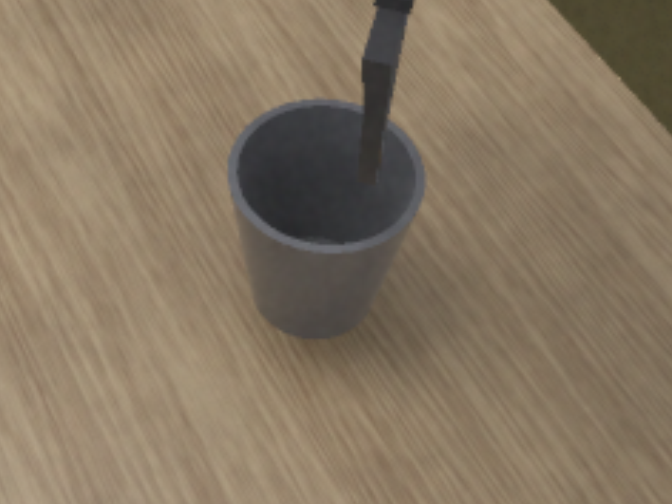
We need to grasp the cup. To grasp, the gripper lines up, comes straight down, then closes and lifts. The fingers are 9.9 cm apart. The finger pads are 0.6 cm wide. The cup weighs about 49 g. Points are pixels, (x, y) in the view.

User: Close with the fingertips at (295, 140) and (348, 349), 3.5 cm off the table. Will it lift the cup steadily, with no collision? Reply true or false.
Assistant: true
